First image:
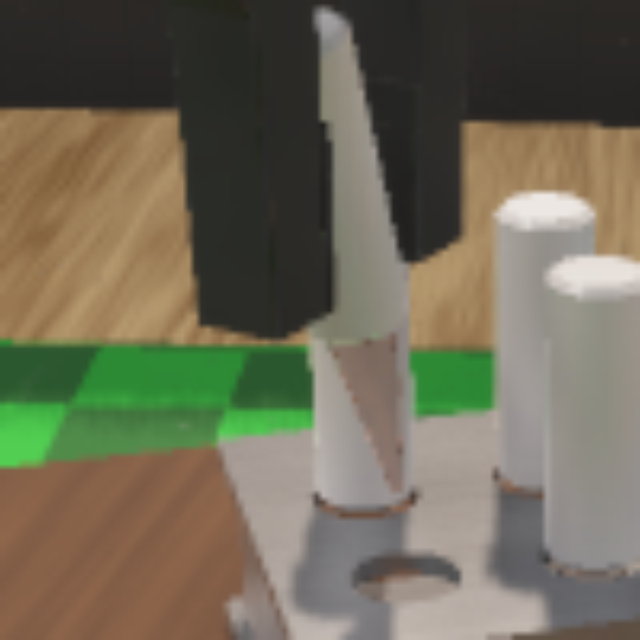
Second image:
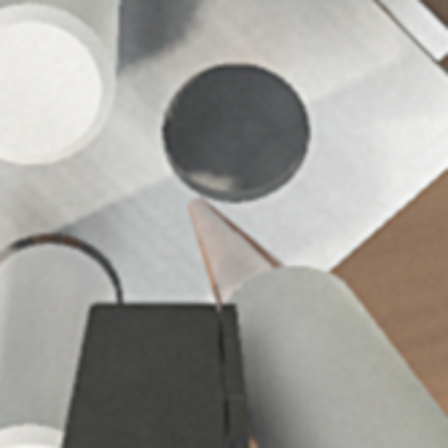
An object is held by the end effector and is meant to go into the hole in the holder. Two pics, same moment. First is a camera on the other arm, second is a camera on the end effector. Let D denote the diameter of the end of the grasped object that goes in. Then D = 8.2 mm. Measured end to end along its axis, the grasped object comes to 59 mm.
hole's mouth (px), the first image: (405, 577)
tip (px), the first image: (397, 488)
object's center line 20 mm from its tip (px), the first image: (364, 346)
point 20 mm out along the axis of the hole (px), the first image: (401, 418)
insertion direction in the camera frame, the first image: [-0.03, 0.90, 0.43]
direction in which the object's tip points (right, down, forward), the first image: [0.10, 0.79, 0.60]
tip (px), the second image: (197, 205)
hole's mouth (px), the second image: (236, 133)
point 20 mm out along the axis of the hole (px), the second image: (246, 221)
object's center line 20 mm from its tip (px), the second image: (268, 312)
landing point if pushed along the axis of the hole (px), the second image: (195, 166)
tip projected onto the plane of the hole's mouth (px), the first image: (399, 559)

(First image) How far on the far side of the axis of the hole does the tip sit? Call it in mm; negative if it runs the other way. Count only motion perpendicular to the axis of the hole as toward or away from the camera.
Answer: 4.6

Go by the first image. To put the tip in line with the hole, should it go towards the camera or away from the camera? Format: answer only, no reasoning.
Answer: towards

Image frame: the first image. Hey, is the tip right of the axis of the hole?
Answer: no

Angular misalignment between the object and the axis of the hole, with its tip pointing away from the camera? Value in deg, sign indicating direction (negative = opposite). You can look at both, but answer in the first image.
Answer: 11
